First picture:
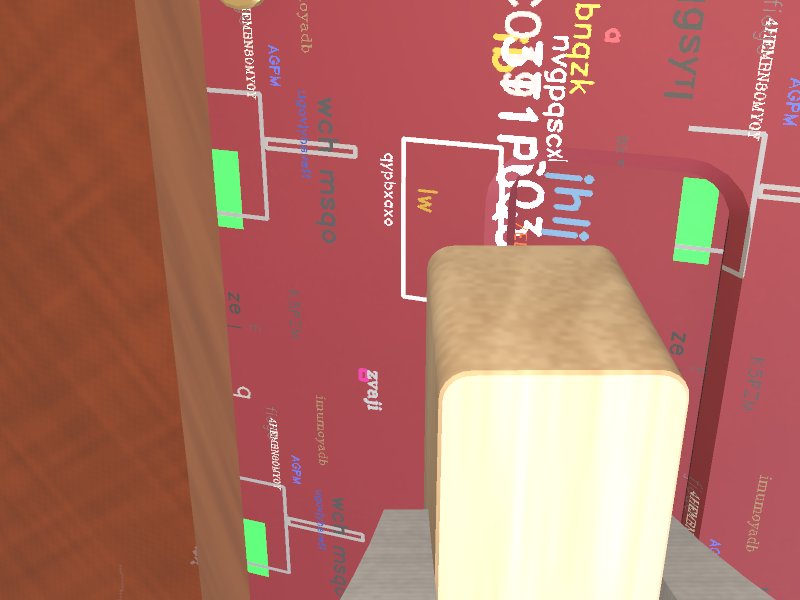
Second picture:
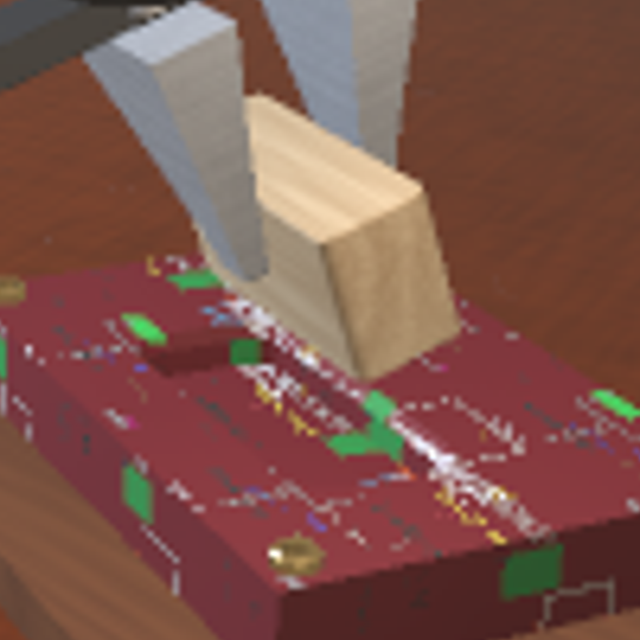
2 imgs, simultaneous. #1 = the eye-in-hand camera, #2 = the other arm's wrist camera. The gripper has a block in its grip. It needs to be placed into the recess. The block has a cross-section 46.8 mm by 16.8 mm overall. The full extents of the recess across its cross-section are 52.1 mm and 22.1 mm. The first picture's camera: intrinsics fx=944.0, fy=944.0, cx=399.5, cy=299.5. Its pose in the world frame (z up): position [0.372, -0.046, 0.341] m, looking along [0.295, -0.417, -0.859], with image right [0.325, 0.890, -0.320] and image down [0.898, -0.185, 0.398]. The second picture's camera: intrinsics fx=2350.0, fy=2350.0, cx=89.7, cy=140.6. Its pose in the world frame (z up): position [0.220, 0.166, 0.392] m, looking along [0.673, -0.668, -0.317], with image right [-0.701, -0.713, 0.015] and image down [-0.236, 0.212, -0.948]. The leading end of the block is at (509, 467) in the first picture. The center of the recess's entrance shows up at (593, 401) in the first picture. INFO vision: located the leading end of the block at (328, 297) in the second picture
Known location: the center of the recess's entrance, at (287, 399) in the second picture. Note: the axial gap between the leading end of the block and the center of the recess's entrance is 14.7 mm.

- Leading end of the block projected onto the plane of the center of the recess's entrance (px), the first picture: (539, 394)
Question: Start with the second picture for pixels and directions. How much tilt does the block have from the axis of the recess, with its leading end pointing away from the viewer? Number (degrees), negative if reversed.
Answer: 10
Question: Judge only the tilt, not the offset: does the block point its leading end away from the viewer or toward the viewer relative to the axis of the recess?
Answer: Away
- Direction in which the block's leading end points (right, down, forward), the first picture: [-0.01, -0.42, 0.91]
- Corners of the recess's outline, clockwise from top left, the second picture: (140, 343), (268, 322), (451, 460), (310, 489)
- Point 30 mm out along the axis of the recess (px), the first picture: (541, 581)
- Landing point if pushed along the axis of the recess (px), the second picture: (323, 391)
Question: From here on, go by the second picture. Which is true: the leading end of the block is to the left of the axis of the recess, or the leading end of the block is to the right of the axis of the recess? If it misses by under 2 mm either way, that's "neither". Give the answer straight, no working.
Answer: Right
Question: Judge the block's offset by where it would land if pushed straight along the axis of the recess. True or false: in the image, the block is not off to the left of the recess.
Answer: True
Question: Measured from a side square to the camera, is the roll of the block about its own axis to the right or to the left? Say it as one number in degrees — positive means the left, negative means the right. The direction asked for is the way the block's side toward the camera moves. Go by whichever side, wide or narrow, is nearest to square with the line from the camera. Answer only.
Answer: -22
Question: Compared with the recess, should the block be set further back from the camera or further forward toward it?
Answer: Further forward
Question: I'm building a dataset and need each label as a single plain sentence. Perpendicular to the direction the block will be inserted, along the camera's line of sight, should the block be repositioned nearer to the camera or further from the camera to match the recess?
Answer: It should be repositioned nearer to the camera.
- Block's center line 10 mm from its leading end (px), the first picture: (522, 533)
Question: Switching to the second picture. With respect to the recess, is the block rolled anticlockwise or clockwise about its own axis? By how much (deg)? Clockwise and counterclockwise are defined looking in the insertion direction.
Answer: 0°
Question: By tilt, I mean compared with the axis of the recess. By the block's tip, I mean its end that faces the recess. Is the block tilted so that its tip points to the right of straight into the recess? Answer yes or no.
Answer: yes
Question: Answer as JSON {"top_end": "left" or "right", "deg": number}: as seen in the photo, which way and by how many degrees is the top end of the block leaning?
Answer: {"top_end": "left", "deg": 16}
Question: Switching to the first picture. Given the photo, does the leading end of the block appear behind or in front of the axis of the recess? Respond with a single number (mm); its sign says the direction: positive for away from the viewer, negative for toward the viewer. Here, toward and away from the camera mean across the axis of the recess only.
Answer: 1
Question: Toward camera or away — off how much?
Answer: 1 mm away from the camera.
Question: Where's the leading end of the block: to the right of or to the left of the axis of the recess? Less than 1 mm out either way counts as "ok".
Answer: Left
